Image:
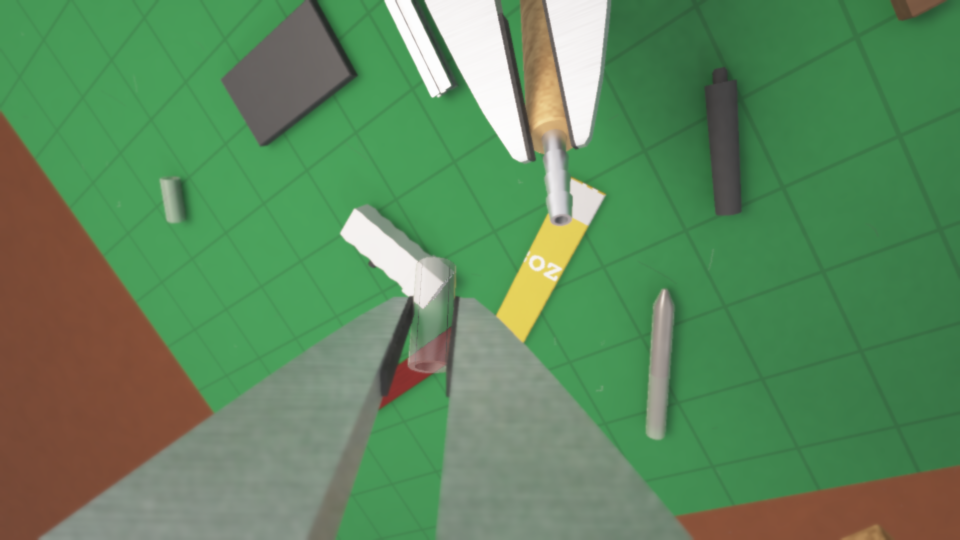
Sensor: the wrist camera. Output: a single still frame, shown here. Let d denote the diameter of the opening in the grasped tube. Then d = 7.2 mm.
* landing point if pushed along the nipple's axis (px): [437, 239]
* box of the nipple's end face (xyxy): [550, 213, 572, 225]

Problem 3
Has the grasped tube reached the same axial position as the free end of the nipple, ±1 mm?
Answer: no
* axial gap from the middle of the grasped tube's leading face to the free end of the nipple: 7.8 mm
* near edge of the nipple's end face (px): [562, 213]
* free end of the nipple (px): [561, 220]

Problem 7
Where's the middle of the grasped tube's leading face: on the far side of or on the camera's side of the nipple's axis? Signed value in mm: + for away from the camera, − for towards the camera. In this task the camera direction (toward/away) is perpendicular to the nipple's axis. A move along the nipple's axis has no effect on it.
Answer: 8.4

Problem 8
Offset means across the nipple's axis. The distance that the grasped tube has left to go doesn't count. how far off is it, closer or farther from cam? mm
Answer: farther, 8.4 mm
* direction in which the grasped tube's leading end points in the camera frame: [0.01, -0.88, 0.47]
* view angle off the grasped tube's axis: 62°
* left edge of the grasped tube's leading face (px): [416, 266]
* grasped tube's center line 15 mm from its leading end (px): [432, 320]
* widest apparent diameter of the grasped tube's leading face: 40 px
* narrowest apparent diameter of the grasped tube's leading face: 19 px
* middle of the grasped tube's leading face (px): [436, 265]
